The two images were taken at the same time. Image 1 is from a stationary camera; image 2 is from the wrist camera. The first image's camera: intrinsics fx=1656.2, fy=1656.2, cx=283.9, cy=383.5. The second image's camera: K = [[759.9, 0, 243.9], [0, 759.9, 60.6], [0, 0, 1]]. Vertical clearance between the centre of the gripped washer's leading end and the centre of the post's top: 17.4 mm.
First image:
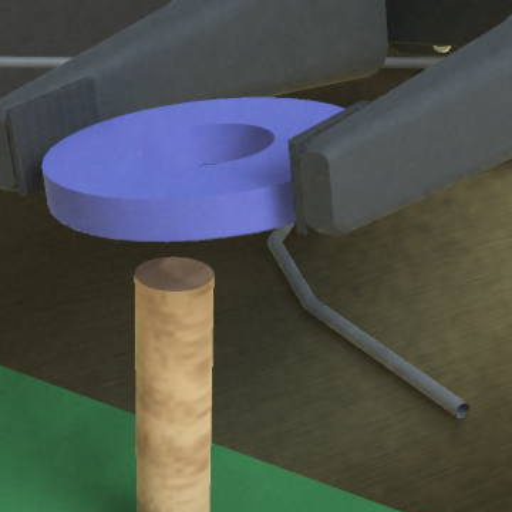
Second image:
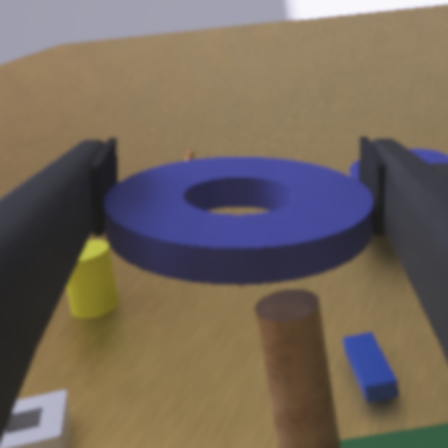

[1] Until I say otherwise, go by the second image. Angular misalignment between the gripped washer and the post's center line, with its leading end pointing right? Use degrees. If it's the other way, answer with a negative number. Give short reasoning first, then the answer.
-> Leading end at x=238, y=226
10 mm back along its center line: x=238, y=176
If it were straight, that would be at x=230, y=177
The difference has a component of 7.8 px right
At about 5.26 px/mm, that's 7.8 / 5.26 = 1.5 mm
Its back end leans asin(1.5 / 10) = 9° that way, so its leading end points left
Answer: -9

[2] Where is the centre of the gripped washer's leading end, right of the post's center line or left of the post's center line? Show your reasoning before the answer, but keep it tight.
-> Leading end at x=238, y=226, post at x=287, y=304
Gap along the axis ≈ 17.4 mm
Pushed straight on, it lands at x=252, y=309
Its miss has a component of 35.2 px left
Scale that way ≈ 5.09 px/mm
Offset = 35.2 / 5.09 = 6.9 mm
Answer: left

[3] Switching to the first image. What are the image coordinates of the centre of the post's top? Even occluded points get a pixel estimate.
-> x=174, y=273

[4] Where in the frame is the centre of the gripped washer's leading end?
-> x=210, y=184

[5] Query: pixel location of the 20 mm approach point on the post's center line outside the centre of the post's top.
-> x=174, y=158

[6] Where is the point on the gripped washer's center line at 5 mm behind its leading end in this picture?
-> x=207, y=153

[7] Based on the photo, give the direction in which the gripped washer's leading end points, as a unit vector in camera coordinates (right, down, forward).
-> [0.09, 0.90, 0.42]

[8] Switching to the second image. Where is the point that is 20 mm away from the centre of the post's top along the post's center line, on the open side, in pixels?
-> x=272, y=208

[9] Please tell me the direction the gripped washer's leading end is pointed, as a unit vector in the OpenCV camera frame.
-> [0.00, 0.99, 0.16]

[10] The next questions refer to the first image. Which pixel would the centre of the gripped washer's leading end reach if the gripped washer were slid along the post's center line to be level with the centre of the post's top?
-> x=209, y=285
